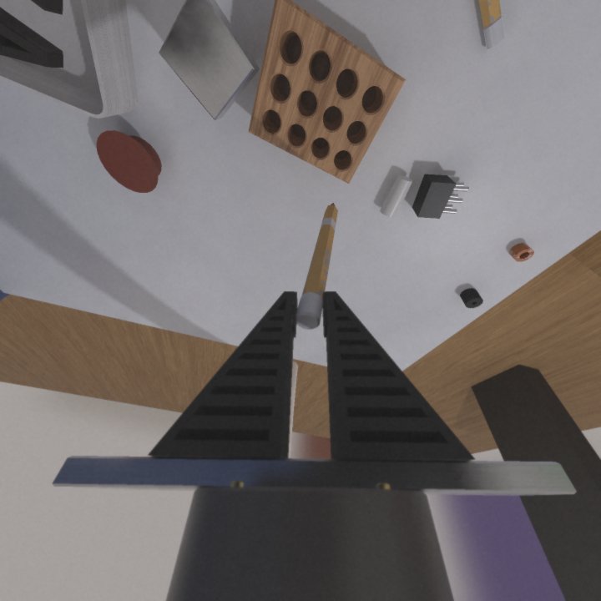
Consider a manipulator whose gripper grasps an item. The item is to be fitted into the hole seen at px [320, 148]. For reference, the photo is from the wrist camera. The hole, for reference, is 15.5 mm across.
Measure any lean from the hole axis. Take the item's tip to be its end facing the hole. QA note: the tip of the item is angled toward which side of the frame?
Right

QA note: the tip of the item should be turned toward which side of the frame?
Left

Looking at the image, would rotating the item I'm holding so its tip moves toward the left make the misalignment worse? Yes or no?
No

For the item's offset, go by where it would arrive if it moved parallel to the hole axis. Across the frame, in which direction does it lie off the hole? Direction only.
right

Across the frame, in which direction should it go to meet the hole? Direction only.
left

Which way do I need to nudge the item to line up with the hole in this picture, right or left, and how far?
Left, 13.1 mm

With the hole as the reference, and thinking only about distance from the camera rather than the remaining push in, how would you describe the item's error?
Further from the camera than the target

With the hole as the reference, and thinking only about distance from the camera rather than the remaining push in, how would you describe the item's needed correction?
Closer to the camera

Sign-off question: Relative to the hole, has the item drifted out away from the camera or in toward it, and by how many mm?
Out away from the camera, 37.1 mm

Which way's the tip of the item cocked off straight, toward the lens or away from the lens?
Away
